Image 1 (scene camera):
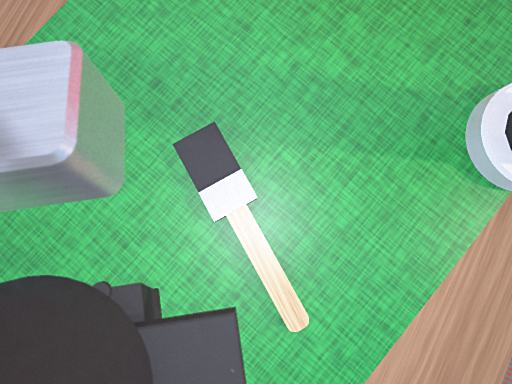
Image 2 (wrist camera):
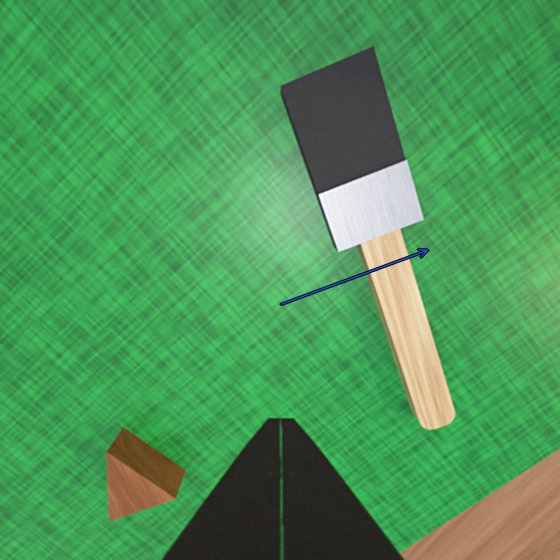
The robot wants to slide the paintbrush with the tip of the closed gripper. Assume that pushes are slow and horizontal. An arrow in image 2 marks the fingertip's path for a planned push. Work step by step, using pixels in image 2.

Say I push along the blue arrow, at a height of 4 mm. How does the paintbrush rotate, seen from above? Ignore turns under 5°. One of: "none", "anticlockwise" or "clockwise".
Center of mass: (377, 237)
Path: (281, 304) to (427, 250)
Looking along the push, its line passes 14 mm right of the center of mass.
Pushing on the right turns it counterclockwise.
Answer: anticlockwise
